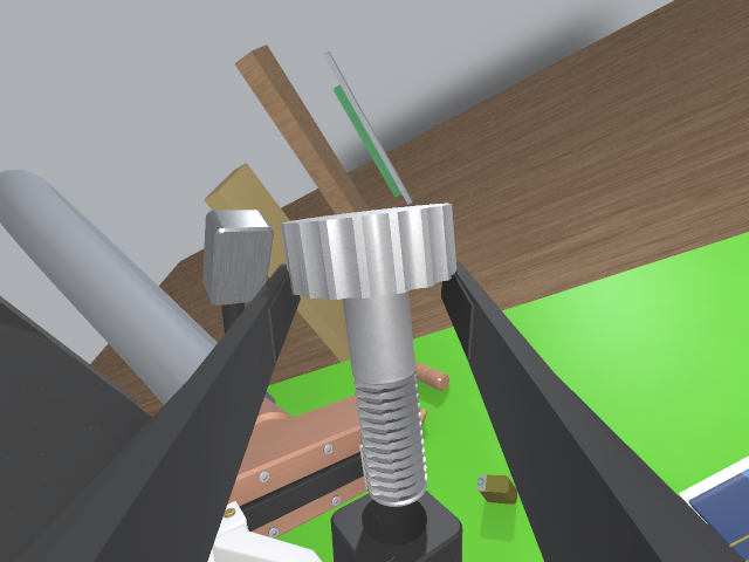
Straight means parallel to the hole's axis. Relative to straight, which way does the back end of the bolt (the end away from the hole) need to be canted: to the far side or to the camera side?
Camera side

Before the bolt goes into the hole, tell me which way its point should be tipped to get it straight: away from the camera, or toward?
Away

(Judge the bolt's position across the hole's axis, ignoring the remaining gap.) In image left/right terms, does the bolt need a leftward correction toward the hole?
Yes

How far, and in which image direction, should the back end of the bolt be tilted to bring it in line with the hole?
4° to the right

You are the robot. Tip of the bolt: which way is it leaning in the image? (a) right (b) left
a

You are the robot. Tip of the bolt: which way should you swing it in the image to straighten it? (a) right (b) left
b

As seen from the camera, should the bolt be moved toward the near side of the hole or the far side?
near
